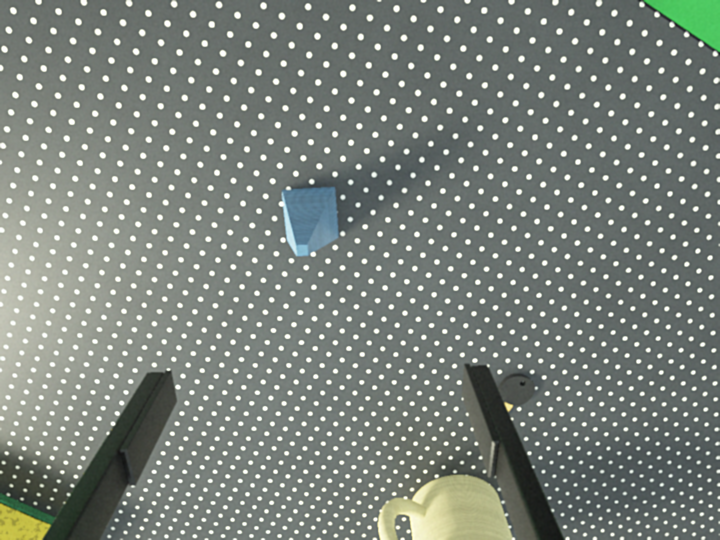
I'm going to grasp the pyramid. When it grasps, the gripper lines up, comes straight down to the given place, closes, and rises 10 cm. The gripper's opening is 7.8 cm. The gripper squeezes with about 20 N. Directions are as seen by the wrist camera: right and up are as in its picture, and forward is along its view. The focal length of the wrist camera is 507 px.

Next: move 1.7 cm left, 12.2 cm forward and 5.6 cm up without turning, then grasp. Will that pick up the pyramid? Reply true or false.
true

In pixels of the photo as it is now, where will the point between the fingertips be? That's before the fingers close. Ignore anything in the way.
[305, 220]

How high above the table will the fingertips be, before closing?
2.7 cm

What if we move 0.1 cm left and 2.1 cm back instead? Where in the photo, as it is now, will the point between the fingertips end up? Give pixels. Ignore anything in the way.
[305, 402]

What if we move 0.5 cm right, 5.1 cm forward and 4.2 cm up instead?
[343, 240]

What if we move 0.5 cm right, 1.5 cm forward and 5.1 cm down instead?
[339, 539]

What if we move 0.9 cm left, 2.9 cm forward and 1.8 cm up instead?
[297, 307]

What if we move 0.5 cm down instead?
[319, 400]

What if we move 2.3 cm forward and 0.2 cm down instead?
[324, 373]

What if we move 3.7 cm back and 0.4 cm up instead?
[304, 400]

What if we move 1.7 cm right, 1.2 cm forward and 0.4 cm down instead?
[378, 386]
